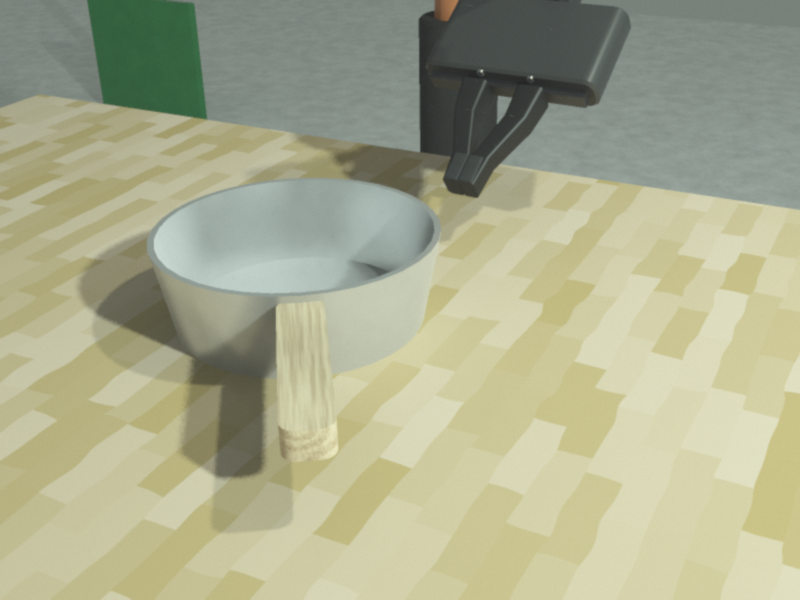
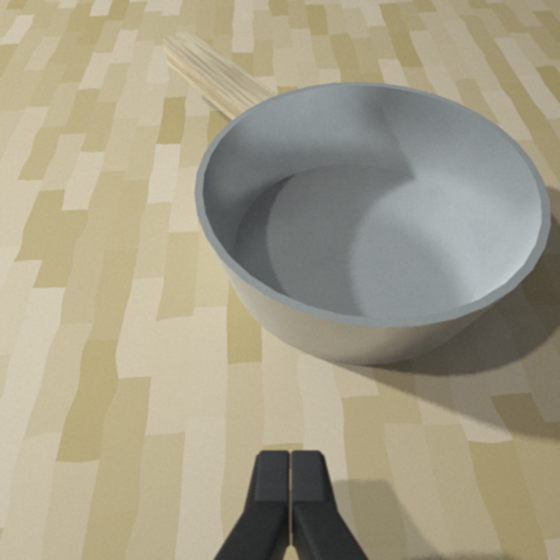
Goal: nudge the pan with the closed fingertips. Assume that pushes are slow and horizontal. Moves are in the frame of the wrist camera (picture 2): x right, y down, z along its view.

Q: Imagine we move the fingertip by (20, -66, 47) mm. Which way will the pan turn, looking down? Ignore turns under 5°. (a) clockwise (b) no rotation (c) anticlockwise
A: b

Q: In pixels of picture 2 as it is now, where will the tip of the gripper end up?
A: (336, 262)

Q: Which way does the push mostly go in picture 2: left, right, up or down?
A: up

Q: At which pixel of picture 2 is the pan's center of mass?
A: (349, 219)

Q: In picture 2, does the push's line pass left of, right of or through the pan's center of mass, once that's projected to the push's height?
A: Through it

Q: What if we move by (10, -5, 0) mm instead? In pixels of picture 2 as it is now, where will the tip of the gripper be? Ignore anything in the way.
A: (322, 457)
